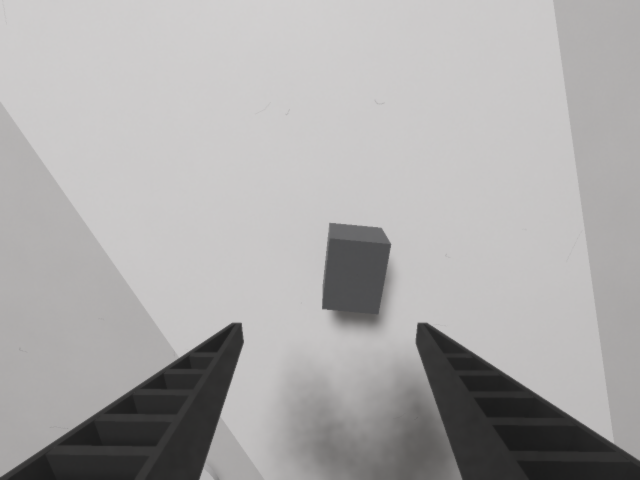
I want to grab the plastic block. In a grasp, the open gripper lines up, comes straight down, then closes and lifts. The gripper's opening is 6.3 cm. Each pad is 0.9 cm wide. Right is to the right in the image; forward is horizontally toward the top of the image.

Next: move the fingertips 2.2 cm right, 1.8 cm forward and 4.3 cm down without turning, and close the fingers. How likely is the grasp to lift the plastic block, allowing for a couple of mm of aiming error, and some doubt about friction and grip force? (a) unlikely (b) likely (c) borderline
b
